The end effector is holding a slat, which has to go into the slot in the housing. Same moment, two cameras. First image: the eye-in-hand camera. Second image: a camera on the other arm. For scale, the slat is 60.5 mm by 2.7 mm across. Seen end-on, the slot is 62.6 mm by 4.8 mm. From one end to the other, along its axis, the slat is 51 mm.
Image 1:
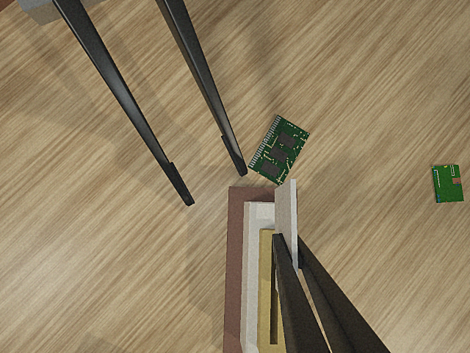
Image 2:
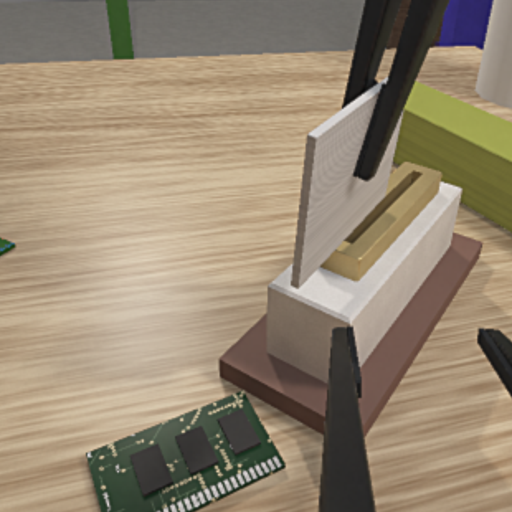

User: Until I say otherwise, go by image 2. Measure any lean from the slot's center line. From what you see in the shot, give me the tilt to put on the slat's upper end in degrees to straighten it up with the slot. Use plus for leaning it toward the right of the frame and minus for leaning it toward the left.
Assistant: -4°
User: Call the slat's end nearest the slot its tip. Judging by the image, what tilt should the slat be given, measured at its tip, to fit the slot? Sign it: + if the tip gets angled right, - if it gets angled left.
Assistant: 4°
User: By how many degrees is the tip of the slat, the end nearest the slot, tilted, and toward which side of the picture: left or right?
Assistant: 4° to the left
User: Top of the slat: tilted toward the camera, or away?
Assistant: Toward
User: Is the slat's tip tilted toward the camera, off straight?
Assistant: No.
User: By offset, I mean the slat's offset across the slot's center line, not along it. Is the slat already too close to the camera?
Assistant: Yes
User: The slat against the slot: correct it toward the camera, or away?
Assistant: away
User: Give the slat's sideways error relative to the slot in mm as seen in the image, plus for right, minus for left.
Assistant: -14 mm
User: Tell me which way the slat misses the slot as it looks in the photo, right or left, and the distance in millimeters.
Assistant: Left, 14 millimeters
